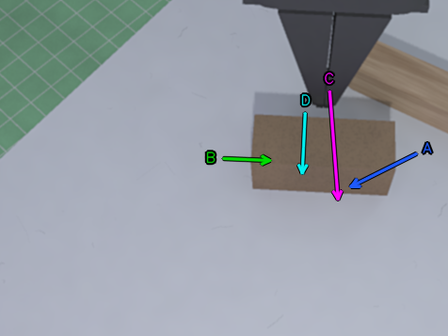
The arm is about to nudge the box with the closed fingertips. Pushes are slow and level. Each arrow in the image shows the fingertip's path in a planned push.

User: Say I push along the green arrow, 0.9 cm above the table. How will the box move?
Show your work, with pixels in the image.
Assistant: The push goes from (223, 158) to (269, 160).
In the image, it goes mostly right.
The center of mass is at (322, 155). Projected to the push's height, it's at (321, 162).
The push's line passes through the center of mass.
Pushing right, through the center of mass, slides it with almost no turn.
Answer: It slides along with almost no turn.
